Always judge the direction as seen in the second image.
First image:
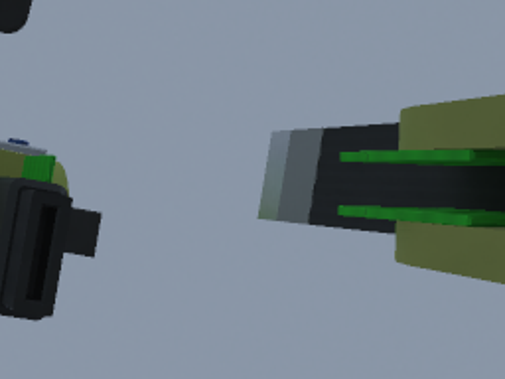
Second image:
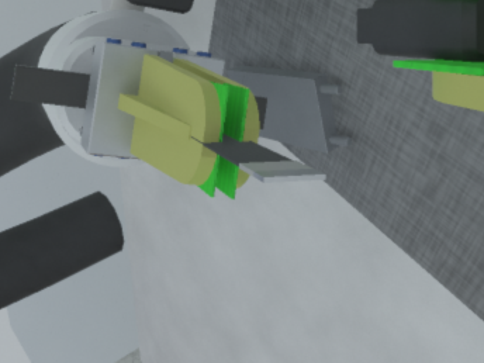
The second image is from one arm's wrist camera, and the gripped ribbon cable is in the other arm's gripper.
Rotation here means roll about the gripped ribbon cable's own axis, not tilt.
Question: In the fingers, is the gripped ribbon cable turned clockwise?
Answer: no
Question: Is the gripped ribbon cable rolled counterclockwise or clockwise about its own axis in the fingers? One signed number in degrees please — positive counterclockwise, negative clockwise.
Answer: 8
